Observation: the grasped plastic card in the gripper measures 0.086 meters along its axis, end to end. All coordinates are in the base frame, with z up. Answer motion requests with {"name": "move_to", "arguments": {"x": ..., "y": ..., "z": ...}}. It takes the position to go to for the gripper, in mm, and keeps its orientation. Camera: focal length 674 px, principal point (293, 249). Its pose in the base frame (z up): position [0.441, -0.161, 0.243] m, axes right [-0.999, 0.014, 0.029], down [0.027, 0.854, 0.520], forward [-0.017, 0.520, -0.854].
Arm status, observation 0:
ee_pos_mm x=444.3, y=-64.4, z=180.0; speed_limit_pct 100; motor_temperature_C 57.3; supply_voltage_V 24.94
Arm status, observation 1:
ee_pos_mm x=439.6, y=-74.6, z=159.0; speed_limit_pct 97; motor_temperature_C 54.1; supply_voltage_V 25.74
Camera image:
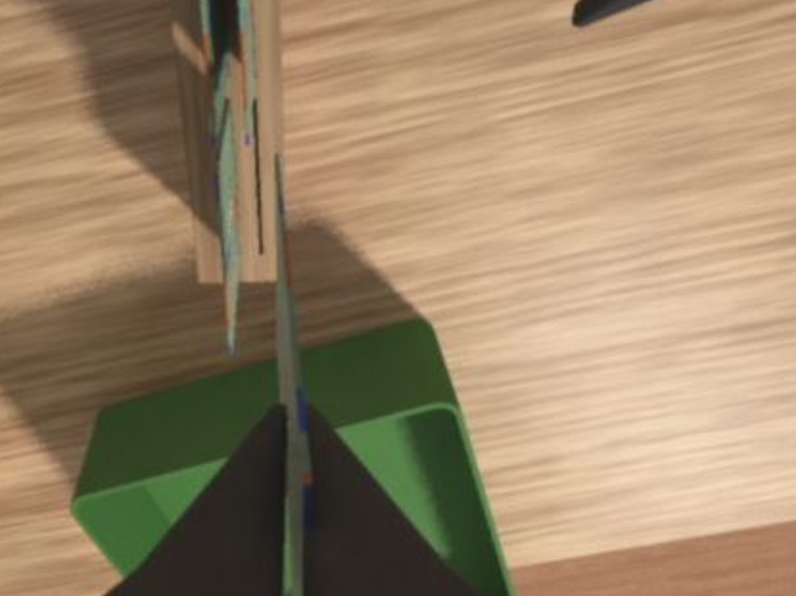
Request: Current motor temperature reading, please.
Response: 54.1 C
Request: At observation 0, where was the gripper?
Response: x=444.3, y=-64.4, z=180.0
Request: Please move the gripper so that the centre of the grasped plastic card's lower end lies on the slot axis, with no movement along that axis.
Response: {"name": "move_to", "arguments": {"x": 445.6, "y": -66.1, "z": 159.0}}
